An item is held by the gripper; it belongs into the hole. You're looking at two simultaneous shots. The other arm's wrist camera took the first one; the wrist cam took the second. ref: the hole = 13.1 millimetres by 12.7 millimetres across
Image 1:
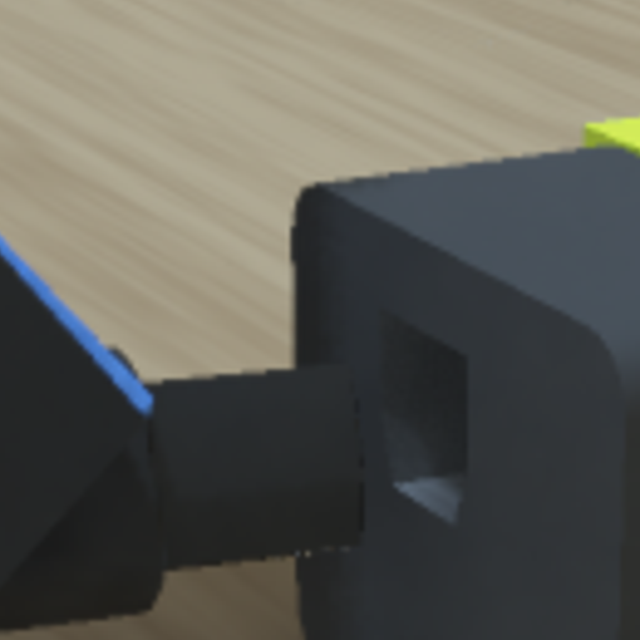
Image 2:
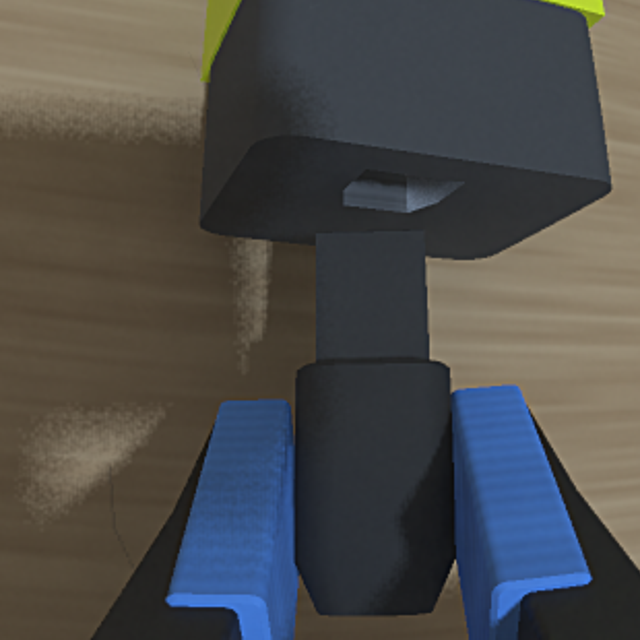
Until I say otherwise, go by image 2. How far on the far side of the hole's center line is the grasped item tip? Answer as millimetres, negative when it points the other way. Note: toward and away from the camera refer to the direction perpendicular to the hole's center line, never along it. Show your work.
Image 2: leading end at (370, 247), hole at (395, 193)
Image 1: leading end at (325, 461), hole at (423, 419)
Let g be the gap along the axis, d the offset away from image 2's camera, and s the offset to the right in image 2
s ≈ -3.3 mm
In image 2 it looks 6.6 mm out along the axis: 0.94 g + 0.34 d + 0.01 s = 6.6
In image 1 it looks 1.8 mm across the axis (down is positive): 1.0 d - 0.05 s = 1.8
Solving: g = 6.5 mm, d = 1.6 mm
Answer: 1.6
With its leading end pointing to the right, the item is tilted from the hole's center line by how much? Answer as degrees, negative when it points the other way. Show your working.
Leading end at (370, 247)
30 mm back along its center line: (374, 490)
If it were straight, that would be at (371, 490)
The difference has a component of 3.4 px to the right
At about 8.64 px/mm, that's 3.4 / 8.64 = 0.4 mm
Its tail end leans asin(0.4 / 30) = 1° that way, so its leading end points to the left
Answer: -1
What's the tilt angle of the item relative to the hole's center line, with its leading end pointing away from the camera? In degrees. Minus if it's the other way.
3
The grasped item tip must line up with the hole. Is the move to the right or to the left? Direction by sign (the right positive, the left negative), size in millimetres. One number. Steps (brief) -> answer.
Leading end at (370, 247), hole at (395, 193)
Gap along the axis ≈ 6.5 mm
Pushed straight in, it lands at (369, 198)
Its miss has a component of 25.7 px to the left
Scale that way ≈ 7.89 px/mm
Offset = 25.7 / 7.89 = 3.3 mm
Answer: 3.3
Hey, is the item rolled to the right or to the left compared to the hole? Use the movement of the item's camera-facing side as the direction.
left
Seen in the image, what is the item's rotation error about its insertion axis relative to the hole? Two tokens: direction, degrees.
anticlockwise 23
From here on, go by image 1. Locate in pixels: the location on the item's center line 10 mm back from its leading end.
(194, 475)
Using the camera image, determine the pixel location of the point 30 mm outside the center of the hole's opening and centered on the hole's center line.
(21, 486)
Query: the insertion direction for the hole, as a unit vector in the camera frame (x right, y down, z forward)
[0.88, -0.20, 0.43]
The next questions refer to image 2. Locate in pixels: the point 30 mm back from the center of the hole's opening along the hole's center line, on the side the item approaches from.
(399, 435)
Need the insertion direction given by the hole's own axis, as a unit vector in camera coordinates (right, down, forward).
[0.01, -0.91, 0.41]
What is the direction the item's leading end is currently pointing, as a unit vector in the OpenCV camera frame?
[0.01, -0.89, 0.46]
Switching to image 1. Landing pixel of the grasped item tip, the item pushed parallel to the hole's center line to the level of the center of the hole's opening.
(407, 447)
